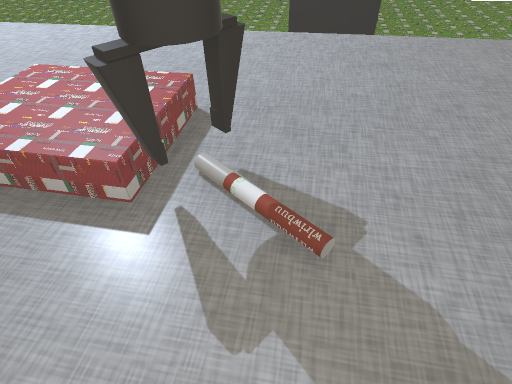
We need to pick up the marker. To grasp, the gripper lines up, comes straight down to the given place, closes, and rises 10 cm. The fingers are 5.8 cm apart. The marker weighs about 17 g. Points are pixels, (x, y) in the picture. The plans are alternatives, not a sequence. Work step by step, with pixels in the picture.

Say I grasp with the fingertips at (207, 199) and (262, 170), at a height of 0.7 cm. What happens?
Way in: clear.
The fingers overlap it by 1.0 cm from their tips.
Width at the pads: 1.6 cm
Once gripped, the pads press on it head-on.
Weight: about 17 g
Center of mass: (254, 197), 2.6 cm horizontally from the middle of where it's gripped
The pads can hold that.
Answer: It's held firmly, and lifts cleanly.

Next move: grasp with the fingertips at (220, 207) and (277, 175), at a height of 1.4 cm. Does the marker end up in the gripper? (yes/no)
Way in: clear.
The fingers overlap it by 0.3 cm from their tips.
They meet a corner or a slope.
That's too steep for friction to hold.
Answer: no

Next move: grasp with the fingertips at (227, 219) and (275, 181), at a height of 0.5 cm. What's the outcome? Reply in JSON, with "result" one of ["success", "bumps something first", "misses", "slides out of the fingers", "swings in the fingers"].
Way in: clear.
The fingers overlap it by 1.1 cm from their tips.
Width at the pads: 1.6 cm
Once gripped, the pads press on it head-on.
Weight: about 17 g
Center of mass: (254, 197), 0.2 cm horizontally from the middle of where it's gripped
The pads can hold that.
Answer: {"result": "success"}

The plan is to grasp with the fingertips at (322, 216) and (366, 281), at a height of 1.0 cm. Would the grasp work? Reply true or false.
Way in: clear.
The fingers overlap it by 0.6 cm from their tips.
They only catch its edge, so the first finger pushes it aside.
Answer: false

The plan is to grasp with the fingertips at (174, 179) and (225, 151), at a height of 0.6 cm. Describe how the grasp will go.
Way in: clear.
The fingers overlap it by 1.0 cm from their tips.
Width at the pads: 1.5 cm
Once gripped, the pads press on it head-on.
Weight: about 17 g
Center of mass: (254, 197), 6.6 cm horizontally from the middle of where it's gripped
The pads can hold that.
Answer: It's held firmly, and lifts cleanly.

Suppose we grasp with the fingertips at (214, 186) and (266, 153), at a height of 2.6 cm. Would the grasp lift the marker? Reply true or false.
Way in: clear.
Between the pads: nothing. They close 1.0 cm short of it.
Answer: false

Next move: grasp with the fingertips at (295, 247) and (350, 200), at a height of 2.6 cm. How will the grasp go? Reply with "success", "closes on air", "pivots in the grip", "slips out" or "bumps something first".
Way in: clear.
Between the pads: nothing. They close 1.0 cm short of it.
Answer: closes on air
